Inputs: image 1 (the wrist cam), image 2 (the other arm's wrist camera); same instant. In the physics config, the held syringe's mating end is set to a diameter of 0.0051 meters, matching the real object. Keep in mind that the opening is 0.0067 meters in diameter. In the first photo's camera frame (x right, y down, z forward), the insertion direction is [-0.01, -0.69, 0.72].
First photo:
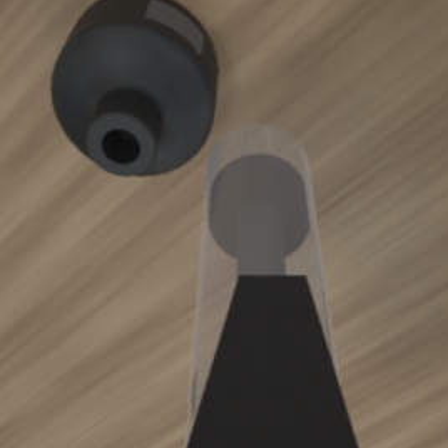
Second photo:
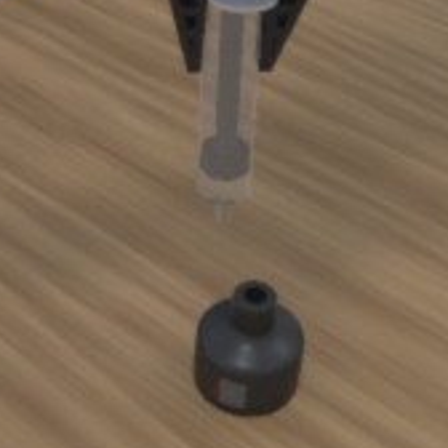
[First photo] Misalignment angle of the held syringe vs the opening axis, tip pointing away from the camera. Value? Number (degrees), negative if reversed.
+2
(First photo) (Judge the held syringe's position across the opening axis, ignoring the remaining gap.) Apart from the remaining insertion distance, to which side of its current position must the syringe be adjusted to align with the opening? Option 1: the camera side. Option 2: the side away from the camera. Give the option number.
2
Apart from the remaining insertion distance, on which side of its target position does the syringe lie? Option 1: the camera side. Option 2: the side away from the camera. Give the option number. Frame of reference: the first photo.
1
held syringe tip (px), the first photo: (256, 135)
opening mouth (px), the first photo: (120, 146)
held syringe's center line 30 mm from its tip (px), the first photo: (260, 243)
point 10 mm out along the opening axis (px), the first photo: (111, 177)
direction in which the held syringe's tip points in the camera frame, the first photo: [-0.03, -0.67, 0.74]
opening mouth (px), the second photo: (255, 295)
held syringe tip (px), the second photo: (222, 219)
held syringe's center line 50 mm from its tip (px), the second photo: (229, 71)
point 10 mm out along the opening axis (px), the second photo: (258, 268)
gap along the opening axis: 7.2 mm
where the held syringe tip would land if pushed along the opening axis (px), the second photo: (220, 237)
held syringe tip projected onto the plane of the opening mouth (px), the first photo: (257, 114)
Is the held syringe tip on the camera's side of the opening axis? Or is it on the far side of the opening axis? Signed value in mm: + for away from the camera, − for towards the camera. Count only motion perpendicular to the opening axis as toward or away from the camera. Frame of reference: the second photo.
+21.4
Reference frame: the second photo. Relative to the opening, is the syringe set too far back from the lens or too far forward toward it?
Too far back from the lens, 21.4 mm.
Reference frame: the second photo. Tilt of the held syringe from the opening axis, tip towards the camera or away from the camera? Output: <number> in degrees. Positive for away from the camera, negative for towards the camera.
-1
